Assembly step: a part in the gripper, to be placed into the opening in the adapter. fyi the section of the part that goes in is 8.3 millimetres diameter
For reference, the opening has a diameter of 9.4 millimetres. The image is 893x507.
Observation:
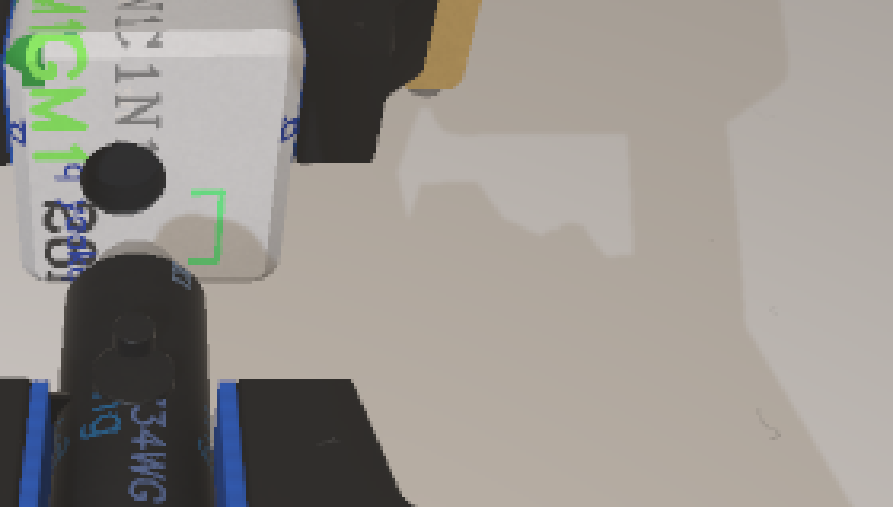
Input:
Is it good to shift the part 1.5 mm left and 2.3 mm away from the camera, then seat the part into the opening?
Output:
No. Swing the part's rear end 2.7° toward the camera, pivoting on its tip. Then make that move, and slide it straight in.
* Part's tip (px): [135, 270]
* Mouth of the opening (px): [122, 180]
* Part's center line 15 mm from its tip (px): [134, 377]
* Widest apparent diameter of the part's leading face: 78 px
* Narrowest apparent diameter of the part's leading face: 59 px
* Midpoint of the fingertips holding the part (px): [132, 438]
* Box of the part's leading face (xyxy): [96, 240, 174, 299]
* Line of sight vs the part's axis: 41.1°
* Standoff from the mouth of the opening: 19.5 mm
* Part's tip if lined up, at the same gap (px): [120, 288]
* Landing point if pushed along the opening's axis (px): [136, 162]
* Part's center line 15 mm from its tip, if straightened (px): [134, 372]
